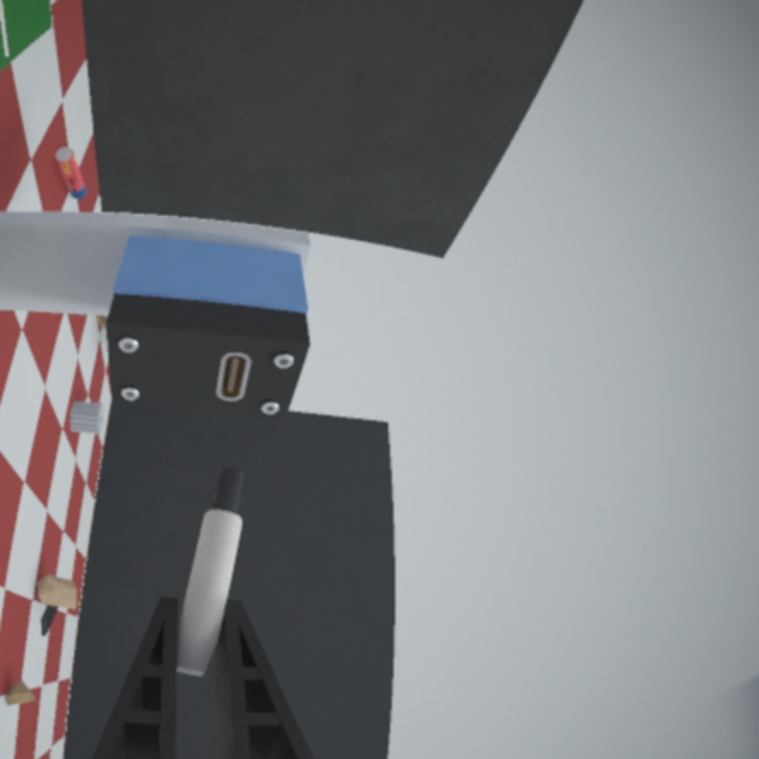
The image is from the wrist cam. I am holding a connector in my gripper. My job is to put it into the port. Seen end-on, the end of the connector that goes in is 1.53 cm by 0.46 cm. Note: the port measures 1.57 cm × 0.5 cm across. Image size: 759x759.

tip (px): [229, 483]
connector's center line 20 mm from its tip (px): [210, 571]
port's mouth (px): [233, 377]
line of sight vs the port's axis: 47°
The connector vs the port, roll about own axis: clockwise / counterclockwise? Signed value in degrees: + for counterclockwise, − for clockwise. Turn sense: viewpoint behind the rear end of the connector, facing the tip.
0
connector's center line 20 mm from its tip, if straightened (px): [225, 569]
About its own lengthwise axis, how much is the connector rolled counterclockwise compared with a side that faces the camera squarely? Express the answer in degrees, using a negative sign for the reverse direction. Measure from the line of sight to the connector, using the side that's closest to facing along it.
-2
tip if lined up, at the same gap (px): [229, 483]
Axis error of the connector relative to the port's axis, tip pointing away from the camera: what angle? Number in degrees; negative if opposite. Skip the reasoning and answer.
-6
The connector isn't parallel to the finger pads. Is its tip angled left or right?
right
